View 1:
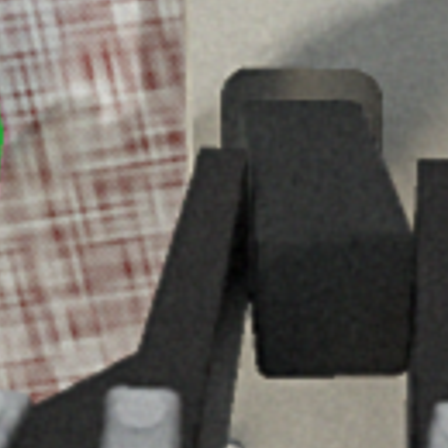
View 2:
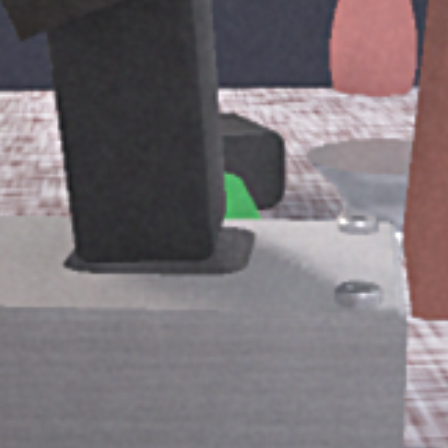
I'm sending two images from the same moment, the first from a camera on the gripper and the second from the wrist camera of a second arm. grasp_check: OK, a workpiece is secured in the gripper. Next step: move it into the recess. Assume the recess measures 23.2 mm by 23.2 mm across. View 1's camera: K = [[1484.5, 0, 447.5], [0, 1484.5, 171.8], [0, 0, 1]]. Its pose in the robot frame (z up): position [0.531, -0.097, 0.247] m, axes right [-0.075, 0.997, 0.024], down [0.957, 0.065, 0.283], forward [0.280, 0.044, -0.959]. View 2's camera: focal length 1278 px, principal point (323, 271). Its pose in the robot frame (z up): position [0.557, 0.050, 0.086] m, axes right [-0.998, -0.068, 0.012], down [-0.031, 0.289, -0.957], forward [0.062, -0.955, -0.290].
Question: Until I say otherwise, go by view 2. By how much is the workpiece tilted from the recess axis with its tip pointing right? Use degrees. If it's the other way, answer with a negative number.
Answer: 4
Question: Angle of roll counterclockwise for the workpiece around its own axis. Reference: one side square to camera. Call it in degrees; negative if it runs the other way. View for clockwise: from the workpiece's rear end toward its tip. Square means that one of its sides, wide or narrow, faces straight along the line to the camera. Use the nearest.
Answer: -12
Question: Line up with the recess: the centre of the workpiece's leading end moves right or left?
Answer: Right
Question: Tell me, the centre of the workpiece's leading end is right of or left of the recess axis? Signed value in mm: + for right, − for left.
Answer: -1.1
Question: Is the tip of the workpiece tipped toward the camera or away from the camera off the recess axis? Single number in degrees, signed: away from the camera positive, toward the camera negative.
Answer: 8
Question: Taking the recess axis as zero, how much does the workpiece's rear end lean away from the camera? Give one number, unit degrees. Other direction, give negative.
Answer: -8
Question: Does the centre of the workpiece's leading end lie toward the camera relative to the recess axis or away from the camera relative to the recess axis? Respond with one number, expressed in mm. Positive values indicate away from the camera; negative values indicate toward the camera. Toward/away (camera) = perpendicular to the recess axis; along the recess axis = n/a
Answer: 0.2
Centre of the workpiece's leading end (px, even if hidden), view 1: (300, 157)
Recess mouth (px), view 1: (301, 146)
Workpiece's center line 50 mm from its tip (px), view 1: (335, 299)
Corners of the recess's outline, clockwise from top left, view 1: (219, 65), (383, 69), (380, 224), (221, 221)
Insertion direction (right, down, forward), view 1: [-0.02, -0.28, 0.96]
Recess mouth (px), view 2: (163, 248)
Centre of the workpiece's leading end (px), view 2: (154, 235)
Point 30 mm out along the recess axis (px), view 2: (157, 15)
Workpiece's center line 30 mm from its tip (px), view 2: (130, 8)
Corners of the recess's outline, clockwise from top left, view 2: (92, 224), (258, 227), (244, 276), (55, 272)
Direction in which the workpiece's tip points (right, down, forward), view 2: [0.04, 0.90, 0.43]
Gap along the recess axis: 1.7 mm
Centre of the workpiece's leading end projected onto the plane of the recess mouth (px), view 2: (155, 248)
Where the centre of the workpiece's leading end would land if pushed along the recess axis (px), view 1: (301, 154)
